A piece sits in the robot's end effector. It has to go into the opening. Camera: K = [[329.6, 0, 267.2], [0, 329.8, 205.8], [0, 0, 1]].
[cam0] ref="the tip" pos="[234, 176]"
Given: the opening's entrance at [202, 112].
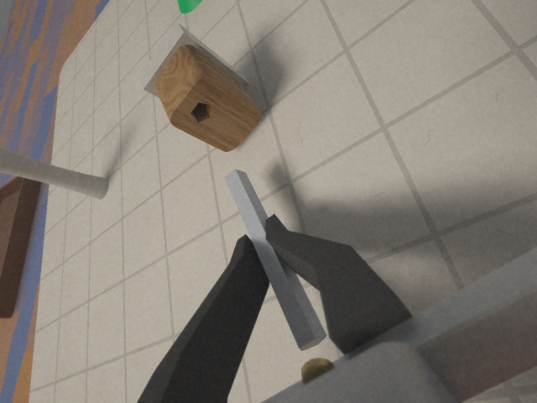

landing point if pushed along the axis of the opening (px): [213, 138]
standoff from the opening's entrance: 2.83 cm

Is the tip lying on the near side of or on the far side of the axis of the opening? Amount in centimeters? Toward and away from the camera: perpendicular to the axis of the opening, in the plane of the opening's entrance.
far side, 1.62 cm

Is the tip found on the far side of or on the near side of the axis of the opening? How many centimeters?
far side, 1.62 cm
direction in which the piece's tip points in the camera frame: [-0.37, -0.73, 0.57]

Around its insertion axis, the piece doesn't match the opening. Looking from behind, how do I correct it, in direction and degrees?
Counter-clockwise by 11°

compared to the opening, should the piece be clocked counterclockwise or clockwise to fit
counterclockwise

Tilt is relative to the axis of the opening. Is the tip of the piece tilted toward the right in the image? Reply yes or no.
yes

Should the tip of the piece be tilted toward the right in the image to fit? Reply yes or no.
no
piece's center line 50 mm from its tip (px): [279, 273]
